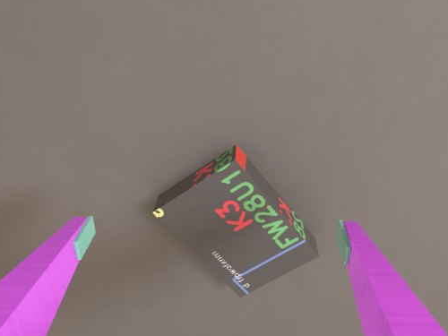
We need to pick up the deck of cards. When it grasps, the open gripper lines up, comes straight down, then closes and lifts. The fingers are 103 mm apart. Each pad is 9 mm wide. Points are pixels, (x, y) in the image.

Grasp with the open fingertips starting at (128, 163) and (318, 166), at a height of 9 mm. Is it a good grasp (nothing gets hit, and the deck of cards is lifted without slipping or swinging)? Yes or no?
No
